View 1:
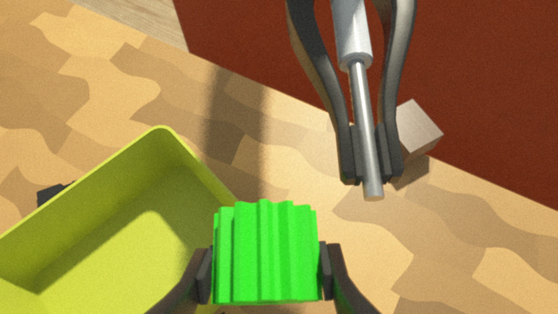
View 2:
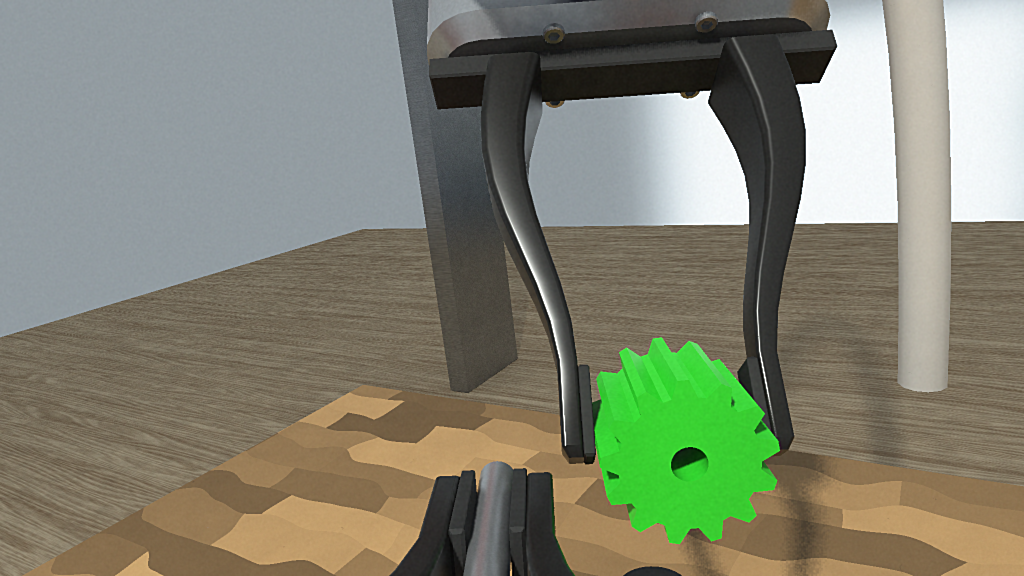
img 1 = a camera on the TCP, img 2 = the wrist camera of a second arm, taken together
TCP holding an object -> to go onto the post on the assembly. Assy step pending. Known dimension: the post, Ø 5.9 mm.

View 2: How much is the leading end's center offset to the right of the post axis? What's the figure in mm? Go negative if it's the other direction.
31.1
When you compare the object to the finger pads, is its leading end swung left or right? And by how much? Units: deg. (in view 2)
0°
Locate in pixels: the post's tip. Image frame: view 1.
[374, 198]
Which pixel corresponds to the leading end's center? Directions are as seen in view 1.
[265, 214]
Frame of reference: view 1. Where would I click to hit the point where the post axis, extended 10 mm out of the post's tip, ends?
[379, 233]
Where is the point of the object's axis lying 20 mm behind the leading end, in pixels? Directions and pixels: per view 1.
[267, 287]
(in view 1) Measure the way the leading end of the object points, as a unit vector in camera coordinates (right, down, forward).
[-0.03, -0.91, 0.40]
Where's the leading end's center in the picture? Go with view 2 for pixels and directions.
[689, 464]
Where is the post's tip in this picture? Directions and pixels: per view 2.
[497, 477]
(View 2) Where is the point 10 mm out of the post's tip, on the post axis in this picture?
[500, 450]
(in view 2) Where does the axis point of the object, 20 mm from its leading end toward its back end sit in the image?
[666, 416]
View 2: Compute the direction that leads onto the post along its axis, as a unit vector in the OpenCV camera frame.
[-0.04, 0.21, -0.98]
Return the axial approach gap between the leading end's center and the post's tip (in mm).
3.0 mm
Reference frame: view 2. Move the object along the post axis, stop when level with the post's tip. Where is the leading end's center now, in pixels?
[693, 472]
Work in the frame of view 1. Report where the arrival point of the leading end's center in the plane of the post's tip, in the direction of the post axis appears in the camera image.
[265, 204]
